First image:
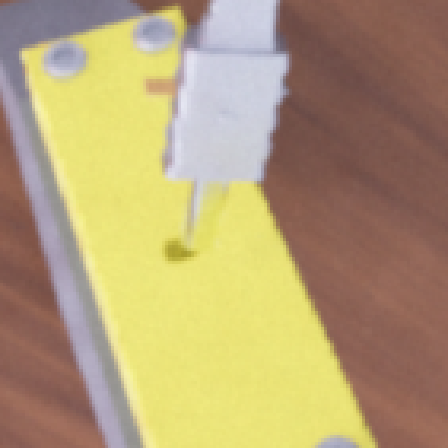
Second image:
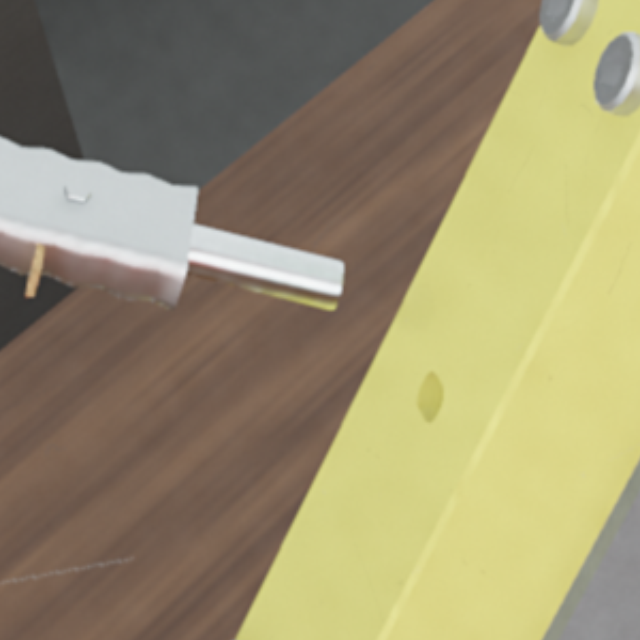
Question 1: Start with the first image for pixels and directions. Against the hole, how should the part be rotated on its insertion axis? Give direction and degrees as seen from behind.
Anticlockwise 14°
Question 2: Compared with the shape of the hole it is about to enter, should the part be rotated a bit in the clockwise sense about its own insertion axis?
No
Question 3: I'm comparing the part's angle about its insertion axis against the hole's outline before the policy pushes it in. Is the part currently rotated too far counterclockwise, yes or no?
No.
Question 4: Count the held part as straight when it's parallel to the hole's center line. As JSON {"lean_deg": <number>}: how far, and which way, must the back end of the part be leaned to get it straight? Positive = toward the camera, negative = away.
{"lean_deg": 11}
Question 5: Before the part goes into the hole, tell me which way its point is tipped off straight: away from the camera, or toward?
Toward
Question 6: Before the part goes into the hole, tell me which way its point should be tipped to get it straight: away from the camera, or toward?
Away
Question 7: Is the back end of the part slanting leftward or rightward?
It slants rightward.
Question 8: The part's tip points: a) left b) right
a
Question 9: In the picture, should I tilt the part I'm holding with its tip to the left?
No
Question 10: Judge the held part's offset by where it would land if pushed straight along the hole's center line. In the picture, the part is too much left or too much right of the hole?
Too much right
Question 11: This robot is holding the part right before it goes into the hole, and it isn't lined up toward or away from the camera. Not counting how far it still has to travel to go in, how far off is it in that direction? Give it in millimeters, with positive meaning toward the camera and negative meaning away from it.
+7.0 mm
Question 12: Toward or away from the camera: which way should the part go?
Away from the camera
